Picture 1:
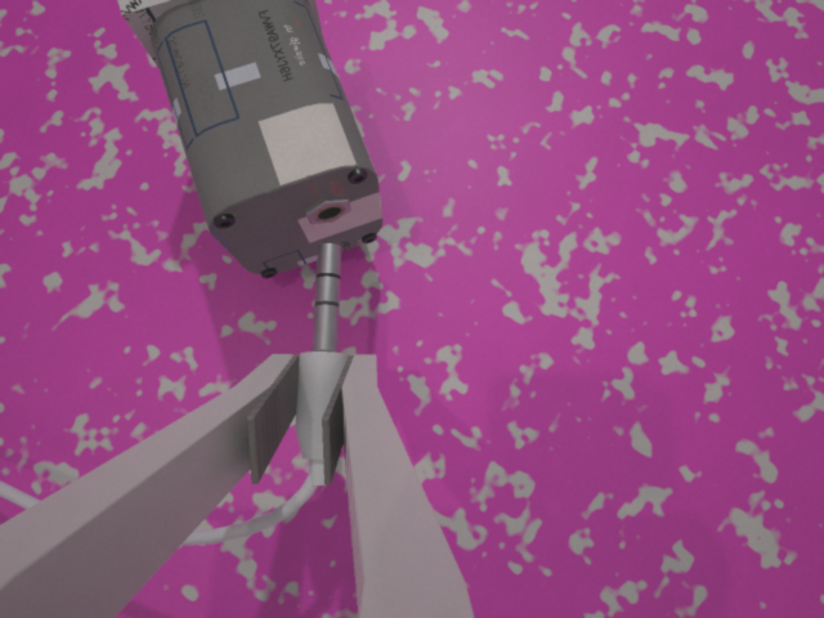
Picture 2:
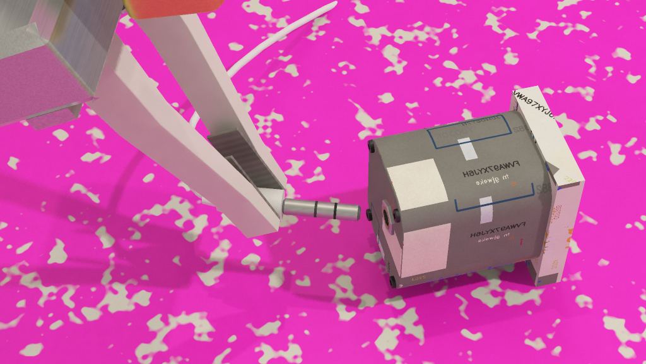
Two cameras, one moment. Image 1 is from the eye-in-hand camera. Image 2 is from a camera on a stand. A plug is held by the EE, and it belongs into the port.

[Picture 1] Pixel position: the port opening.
(329, 213)
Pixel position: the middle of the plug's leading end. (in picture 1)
(329, 244)
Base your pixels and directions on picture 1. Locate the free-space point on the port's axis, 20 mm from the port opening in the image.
(353, 278)
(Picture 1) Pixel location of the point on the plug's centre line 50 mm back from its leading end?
(320, 436)
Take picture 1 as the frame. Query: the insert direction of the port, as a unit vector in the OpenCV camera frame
[-0.35, -0.91, 0.21]
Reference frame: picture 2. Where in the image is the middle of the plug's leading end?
(360, 213)
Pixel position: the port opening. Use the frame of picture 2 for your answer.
(386, 217)
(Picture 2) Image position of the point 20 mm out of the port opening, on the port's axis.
(335, 228)
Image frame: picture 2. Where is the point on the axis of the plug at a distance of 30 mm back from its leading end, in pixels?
(282, 206)
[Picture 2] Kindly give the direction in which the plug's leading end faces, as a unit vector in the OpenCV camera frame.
[0.99, 0.09, -0.07]
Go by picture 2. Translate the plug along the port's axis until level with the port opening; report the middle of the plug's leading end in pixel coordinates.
(384, 208)
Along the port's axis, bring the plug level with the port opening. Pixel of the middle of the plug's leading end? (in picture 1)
(318, 212)
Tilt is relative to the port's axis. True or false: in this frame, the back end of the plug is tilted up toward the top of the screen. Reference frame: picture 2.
True
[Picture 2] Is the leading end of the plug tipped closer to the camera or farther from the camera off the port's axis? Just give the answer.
Closer
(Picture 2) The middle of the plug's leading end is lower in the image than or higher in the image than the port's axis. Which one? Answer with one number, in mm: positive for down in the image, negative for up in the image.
-3.7
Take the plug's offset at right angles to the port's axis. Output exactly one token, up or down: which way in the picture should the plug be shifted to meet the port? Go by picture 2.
down
